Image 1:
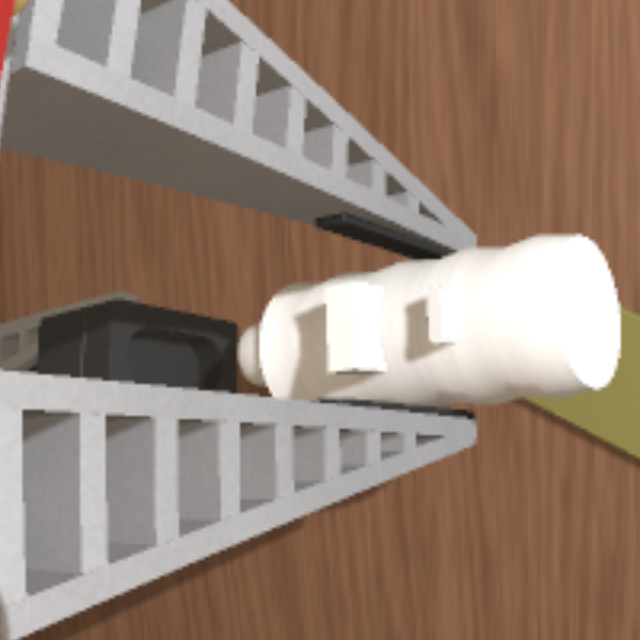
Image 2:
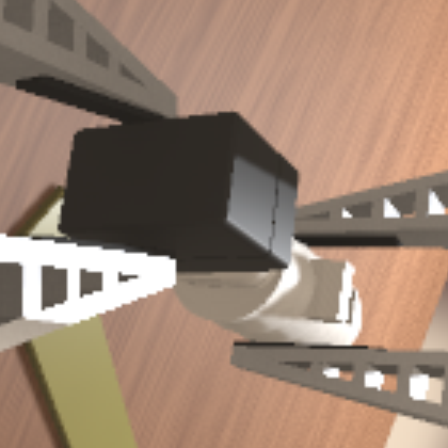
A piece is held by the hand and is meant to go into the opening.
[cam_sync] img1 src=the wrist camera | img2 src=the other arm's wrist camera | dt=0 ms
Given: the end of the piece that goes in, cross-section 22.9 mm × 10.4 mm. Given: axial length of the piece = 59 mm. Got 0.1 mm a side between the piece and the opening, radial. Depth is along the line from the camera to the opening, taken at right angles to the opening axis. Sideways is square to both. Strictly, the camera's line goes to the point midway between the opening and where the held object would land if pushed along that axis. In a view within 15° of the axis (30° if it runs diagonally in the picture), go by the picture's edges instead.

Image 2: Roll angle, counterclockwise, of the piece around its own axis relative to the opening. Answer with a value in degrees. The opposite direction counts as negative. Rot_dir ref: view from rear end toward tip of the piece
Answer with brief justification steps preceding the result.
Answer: Across its tip, its midline runs from (207, 278) to (215, 229)
Matched to the opening, that would run from (208, 278) to (213, 229)
So it's rolled about 4° counterclockwise
Answer: +4
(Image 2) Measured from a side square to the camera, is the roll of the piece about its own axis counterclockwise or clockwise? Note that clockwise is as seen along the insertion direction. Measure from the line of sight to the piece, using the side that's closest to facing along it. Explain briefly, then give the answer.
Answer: Across its tip, its midline runs from (207, 278) to (215, 229)
Square to the camera, that would run from (198, 275) to (224, 231)
So it's rolled about 25° clockwise
Answer: Clockwise
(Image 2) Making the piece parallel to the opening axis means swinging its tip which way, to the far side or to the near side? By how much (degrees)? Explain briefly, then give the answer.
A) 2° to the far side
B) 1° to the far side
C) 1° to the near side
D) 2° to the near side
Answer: Tip at (211, 253)
50 mm back along its center line: (304, 309)
If it were straight, that would be at (307, 316)
The difference has a component of 6.5 px to the far side
At about 3.73 px/mm, that's 6.5 / 3.73 = 1.7 mm
Its rear end leans asin(1.7 / 50) = 2° that way, so its tip points to the near side
Answer: A
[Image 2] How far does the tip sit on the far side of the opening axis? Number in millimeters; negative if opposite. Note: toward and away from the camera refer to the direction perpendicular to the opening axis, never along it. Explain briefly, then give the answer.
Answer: Image 2: tip at (211, 253), opening at (214, 222)
Image 1: tip at (280, 357), opening at (176, 361)
Let g be the gap along the axis, d the offset away from image 2's camera, and s the offset downward in image 2
s ≈ 5.0 mm
In image 2 it looks 3.0 mm out along the axis: 0.56 g - 0.83 d + 0.02 s = 3.0
In image 1 it looks 18.3 mm out along the axis: 0.66 g + 0.71 d + 0.24 s = 18.3
Solving: g = 17.2 mm, d = 8.1 mm
Answer: +8.1
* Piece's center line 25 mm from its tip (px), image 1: (396, 339)
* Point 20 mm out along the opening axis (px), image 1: (254, 349)
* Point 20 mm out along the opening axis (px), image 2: (261, 256)
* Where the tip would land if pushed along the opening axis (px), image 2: (167, 225)
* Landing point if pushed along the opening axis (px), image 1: (214, 366)
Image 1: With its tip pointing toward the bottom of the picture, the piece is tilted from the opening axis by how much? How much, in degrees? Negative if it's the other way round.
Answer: +2
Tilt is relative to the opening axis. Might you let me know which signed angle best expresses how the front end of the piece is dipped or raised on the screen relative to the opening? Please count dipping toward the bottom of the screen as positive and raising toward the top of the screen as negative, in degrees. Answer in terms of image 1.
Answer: +2°
